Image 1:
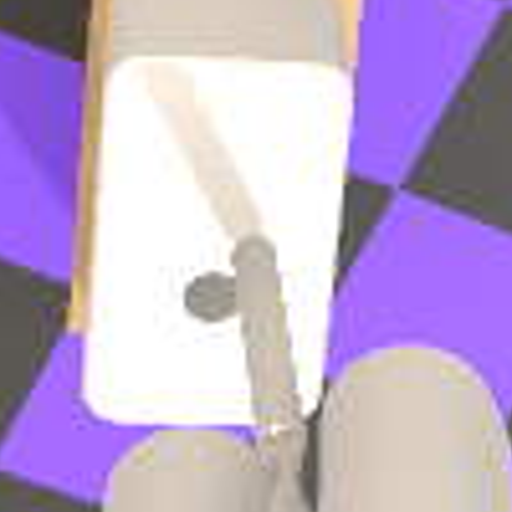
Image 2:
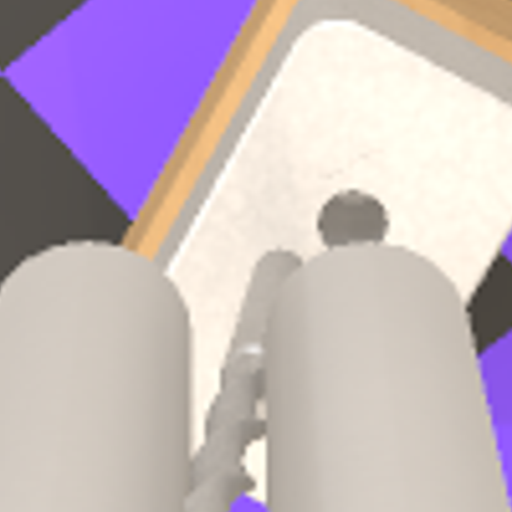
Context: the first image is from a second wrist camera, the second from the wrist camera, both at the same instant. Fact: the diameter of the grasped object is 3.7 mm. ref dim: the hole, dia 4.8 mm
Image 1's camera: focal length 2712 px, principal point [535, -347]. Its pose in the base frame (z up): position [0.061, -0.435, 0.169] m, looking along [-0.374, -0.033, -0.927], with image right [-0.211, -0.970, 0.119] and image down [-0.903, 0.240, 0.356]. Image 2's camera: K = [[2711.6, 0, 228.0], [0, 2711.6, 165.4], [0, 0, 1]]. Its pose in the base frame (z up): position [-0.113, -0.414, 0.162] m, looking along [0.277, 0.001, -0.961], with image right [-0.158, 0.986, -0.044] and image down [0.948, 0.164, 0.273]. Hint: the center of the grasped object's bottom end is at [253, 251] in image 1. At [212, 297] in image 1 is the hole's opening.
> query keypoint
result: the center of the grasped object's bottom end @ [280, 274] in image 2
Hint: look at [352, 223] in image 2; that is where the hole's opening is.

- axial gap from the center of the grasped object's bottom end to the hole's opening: 0.0013 m
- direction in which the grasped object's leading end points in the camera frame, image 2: [0.09, -0.22, 0.97]
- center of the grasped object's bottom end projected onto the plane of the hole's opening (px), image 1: [253, 242]
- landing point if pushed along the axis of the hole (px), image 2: [280, 268]
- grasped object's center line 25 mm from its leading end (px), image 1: [284, 460]
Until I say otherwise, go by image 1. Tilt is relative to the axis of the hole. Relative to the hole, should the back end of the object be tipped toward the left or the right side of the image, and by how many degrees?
Toward the left side, 4 degrees
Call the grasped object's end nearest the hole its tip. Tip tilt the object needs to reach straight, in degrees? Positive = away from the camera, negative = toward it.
+2°
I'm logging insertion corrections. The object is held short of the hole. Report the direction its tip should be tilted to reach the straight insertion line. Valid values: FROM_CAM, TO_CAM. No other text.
FROM_CAM
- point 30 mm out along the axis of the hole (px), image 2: [352, 377]
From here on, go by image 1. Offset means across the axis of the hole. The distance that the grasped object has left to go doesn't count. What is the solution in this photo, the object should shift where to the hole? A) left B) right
A
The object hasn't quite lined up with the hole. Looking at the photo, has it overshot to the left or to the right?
It has overshot to the right.
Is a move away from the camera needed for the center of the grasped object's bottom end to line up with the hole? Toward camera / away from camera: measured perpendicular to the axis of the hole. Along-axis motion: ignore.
yes
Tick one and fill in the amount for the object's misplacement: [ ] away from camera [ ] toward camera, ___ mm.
Toward camera, 4.9 mm
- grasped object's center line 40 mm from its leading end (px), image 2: [225, 466]
